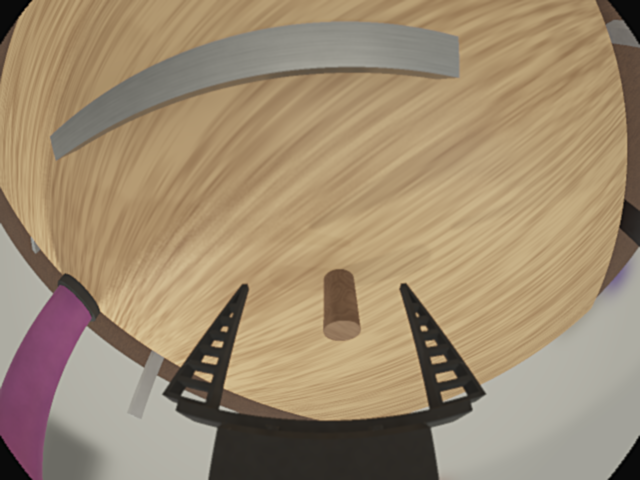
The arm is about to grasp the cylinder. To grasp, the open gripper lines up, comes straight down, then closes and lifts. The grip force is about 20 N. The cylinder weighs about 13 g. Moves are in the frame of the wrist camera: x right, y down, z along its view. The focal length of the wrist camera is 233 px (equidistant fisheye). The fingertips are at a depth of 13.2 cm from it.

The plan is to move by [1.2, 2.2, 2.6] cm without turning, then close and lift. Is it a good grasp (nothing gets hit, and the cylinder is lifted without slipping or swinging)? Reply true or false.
true
